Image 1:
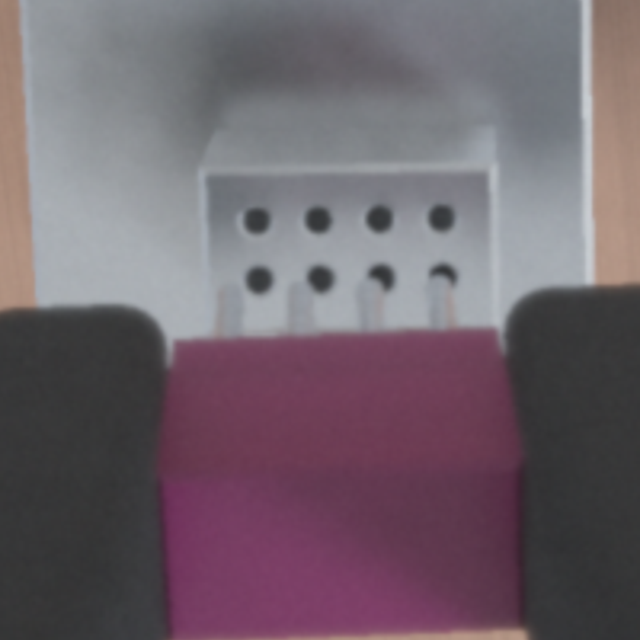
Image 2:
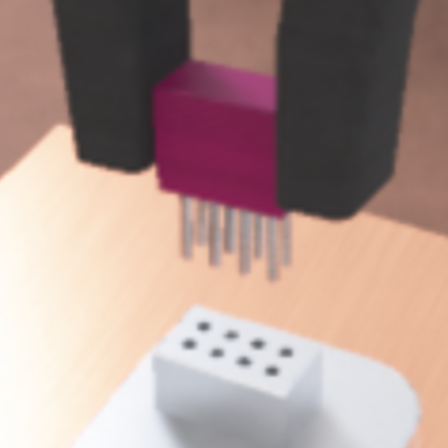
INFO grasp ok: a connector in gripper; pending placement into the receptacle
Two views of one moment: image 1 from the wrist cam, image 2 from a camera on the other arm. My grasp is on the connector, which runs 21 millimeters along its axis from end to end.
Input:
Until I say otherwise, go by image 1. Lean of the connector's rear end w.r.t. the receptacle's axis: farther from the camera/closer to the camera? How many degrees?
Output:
Farther, 6°
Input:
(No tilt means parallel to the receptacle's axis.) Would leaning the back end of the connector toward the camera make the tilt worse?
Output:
No
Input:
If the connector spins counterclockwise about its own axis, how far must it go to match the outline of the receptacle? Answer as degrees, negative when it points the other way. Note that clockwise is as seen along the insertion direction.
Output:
0
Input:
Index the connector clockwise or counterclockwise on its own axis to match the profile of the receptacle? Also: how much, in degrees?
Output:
0°
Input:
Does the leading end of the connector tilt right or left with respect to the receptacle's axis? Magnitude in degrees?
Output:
Left, 5°
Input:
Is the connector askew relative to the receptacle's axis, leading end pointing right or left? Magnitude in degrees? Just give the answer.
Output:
Left, 5°
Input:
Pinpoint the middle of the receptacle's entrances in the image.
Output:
(349, 250)
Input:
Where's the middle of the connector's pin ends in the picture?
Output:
(336, 323)
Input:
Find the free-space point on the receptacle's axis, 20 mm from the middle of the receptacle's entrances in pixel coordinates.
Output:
(329, 376)
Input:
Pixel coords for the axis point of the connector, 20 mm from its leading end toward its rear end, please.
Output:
(342, 537)
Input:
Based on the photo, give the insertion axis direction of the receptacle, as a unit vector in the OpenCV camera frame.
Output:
[0.05, -0.15, 0.99]
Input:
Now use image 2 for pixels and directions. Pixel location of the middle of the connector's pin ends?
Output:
(236, 261)
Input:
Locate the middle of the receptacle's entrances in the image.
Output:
(237, 347)
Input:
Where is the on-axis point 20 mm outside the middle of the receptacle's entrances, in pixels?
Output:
(235, 206)
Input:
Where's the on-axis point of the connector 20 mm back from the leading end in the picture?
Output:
(234, 96)
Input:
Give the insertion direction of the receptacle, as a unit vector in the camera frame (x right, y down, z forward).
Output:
[-0.01, 0.77, 0.64]
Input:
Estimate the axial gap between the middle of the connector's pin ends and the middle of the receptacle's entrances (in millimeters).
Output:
13 mm
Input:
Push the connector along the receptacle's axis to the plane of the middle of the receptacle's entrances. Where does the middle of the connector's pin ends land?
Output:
(238, 347)
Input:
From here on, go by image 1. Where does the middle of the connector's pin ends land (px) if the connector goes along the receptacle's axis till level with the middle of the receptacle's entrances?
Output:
(348, 250)
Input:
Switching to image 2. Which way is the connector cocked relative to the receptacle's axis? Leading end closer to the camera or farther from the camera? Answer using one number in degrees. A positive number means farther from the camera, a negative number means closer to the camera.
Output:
-8
